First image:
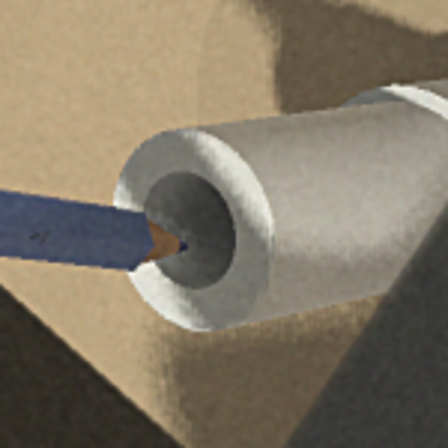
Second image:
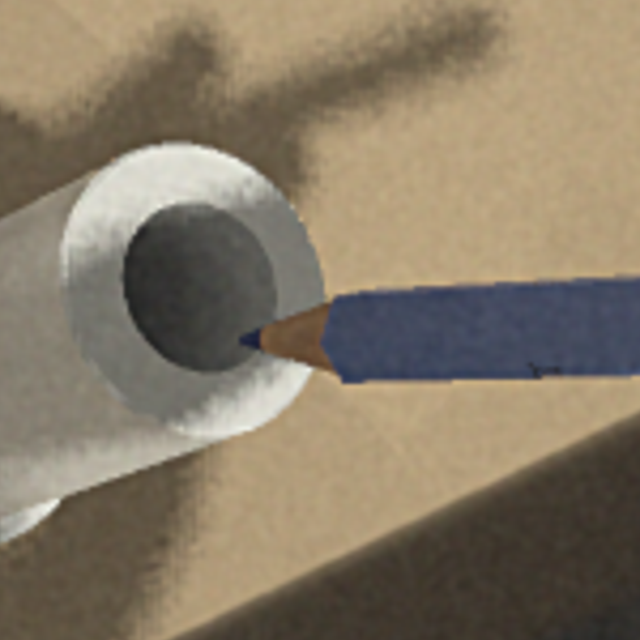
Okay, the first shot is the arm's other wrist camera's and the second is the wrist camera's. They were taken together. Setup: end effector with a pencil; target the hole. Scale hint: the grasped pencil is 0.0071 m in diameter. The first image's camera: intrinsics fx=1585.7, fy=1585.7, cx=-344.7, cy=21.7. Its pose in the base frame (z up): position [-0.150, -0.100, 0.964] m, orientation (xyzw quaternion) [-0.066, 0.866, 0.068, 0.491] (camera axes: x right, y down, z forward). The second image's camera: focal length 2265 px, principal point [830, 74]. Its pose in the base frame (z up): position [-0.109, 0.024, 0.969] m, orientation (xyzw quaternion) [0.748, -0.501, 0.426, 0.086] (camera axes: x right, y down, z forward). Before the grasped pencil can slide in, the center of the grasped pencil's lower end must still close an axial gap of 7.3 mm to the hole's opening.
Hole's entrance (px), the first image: [187, 230]
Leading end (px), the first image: [185, 247]
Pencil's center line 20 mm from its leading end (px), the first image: [74, 232]
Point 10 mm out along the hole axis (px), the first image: [125, 241]
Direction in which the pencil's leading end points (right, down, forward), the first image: [0.77, 0.16, 0.62]
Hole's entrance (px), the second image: [201, 286]
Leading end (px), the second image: [242, 340]
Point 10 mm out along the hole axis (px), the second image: [276, 254]
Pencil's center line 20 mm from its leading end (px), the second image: [450, 332]
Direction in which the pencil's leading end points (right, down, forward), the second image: [-0.85, 0.09, 0.53]
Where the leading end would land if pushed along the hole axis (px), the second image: [188, 362]
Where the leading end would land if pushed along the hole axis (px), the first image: [231, 238]
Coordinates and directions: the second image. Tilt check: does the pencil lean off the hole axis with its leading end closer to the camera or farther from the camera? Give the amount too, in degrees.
6 deg closer
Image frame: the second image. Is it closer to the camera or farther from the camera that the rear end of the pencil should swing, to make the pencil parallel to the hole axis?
Closer
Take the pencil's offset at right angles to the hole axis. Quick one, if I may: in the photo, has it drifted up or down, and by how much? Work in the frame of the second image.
Down, 5 mm
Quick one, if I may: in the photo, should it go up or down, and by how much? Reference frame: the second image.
Up, 5 mm
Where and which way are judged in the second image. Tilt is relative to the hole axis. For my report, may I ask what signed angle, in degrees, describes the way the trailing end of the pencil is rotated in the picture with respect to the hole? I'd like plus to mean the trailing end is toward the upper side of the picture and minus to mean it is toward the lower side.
-14°
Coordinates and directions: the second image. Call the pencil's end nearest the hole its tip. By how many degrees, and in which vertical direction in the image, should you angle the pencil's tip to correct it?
14° down
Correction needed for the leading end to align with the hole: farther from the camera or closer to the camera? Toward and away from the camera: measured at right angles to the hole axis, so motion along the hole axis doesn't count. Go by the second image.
Farther
